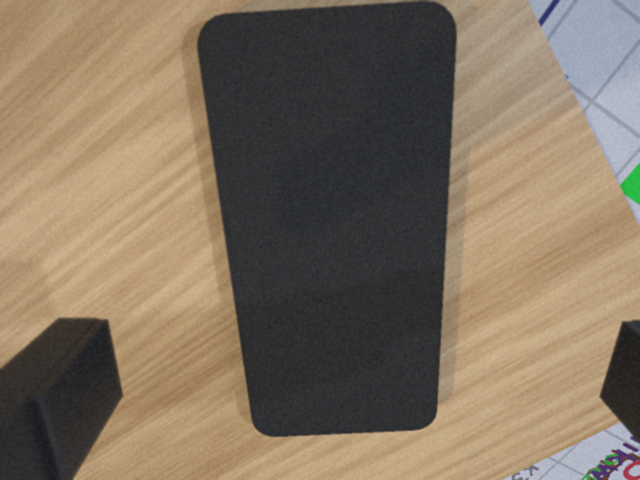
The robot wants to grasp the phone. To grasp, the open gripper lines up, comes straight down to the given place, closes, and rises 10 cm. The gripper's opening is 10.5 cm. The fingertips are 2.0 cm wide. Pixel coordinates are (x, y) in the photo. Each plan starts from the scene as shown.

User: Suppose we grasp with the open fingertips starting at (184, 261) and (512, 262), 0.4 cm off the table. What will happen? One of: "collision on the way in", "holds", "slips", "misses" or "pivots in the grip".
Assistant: holds

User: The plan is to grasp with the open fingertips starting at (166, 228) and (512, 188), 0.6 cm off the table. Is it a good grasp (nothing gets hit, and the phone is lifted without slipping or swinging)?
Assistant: Yes.

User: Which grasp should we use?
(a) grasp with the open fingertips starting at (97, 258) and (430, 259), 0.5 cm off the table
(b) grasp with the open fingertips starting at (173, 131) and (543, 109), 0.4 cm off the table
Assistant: (b)

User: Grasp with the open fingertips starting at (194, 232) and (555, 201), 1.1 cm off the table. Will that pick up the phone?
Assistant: No

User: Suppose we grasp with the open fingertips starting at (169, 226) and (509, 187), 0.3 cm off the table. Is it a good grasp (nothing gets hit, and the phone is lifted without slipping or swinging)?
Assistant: Yes

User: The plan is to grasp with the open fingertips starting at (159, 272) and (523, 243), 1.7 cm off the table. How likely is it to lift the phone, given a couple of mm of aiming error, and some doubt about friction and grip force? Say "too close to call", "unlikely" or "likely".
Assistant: unlikely

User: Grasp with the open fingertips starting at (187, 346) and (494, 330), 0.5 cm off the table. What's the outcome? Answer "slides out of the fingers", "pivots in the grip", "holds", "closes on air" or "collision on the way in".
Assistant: holds

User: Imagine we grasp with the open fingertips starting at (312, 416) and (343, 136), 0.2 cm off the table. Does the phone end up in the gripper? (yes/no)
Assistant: no

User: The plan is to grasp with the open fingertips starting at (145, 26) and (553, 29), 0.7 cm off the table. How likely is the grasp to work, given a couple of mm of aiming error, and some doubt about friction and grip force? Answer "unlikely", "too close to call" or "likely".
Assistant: too close to call
